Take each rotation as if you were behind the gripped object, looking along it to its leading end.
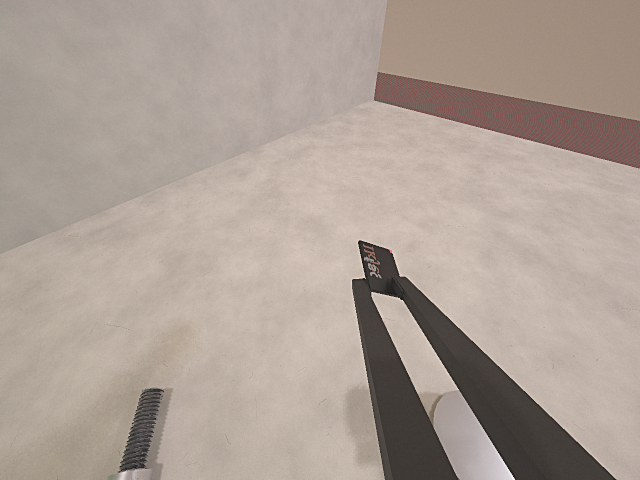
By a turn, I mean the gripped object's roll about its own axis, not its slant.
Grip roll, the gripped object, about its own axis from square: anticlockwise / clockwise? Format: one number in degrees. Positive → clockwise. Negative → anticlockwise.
29
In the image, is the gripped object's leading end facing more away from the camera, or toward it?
Away
